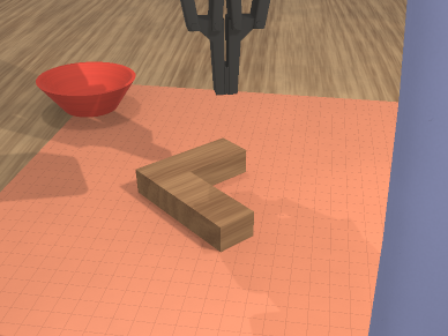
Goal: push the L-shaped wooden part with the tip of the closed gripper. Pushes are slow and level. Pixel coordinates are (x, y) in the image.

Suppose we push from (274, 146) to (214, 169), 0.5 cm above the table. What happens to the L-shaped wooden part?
It slides, and turns counterclockwise by about 10° (seen from above).
